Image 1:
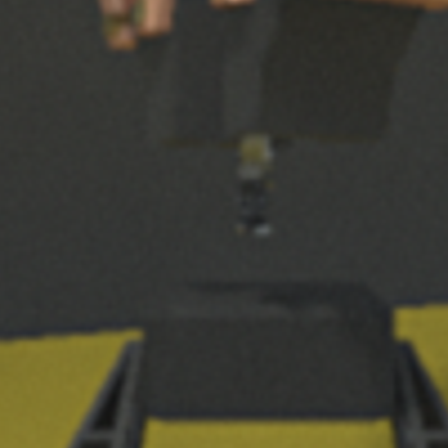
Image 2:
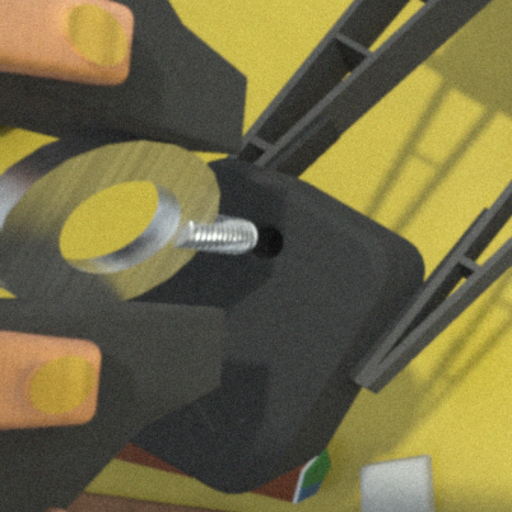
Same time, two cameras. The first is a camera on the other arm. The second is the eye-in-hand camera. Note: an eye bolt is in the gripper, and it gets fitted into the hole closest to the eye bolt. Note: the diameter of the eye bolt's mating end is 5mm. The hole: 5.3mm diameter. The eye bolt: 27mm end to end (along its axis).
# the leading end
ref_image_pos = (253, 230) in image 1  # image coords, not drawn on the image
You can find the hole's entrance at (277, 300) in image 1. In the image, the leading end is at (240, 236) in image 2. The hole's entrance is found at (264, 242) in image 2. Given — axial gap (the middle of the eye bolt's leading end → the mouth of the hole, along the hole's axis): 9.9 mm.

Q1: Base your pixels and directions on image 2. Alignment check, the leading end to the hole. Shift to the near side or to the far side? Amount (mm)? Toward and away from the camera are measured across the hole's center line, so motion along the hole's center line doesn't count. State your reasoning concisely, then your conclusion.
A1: Image 2: leading end at (240, 236), hole at (264, 242)
Image 1: leading end at (253, 230), hole at (277, 300)
Let g be the gap along the axis, d the offset away from image 2's camera, and s the offset downward in image 2
s ≈ -0.5 mm
In image 2 it looks 2.6 mm out along the axis: 0.58 g + 0.81 d = 2.6
In image 1 it looks 9.7 mm out along the axis: 1.0 g + 0.03 d + 0.08 s = 9.7
Solving: g = 9.9 mm, d = -3.8 mm
Answer: 3.8 mm to the far side

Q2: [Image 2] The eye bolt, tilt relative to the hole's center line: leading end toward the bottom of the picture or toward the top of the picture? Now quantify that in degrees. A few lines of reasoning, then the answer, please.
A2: Leading end at (240, 236)
20 mm back along its center line: (83, 217)
If it were straight, that would be at (88, 217)
The difference has a component of 0.1 px toward the top of the picture
At about 9.92 px/mm, that's 0.1 / 9.92 = 0.0 mm
Its back end leans asin(0.0 / 20) = 0° that way
Answer: 0°

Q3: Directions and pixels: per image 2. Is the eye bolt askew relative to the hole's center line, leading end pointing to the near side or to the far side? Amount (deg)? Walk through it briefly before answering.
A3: If it were straight, the eye bolt would be seen about 37° from end-on
It's seen about 39° from end-on
Its back end leans 39 - 37 = 2° to the far side, so its leading end points to the near side
Answer: 2° to the near side

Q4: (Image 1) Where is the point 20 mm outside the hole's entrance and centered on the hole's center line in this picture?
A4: (277, 158)

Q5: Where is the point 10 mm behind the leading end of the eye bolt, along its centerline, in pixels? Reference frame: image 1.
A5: (254, 158)

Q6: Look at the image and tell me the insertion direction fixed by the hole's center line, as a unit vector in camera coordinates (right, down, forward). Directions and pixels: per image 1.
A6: [0.00, 1.00, 0.10]

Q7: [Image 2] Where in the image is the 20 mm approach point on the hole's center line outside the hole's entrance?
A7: (142, 228)

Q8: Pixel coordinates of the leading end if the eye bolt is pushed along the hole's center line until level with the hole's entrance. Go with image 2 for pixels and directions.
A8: (289, 242)

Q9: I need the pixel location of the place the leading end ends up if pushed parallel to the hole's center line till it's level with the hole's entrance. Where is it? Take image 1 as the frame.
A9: (253, 301)
